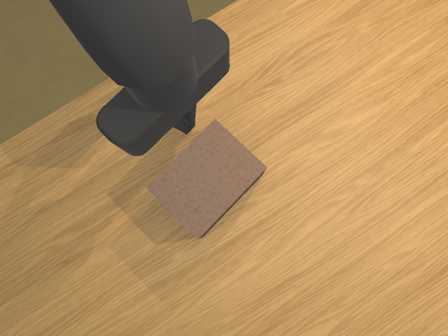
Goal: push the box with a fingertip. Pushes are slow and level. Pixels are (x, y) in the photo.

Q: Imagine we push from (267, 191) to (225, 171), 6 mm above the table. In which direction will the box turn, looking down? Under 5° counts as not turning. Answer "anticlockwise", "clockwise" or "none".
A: anticlockwise
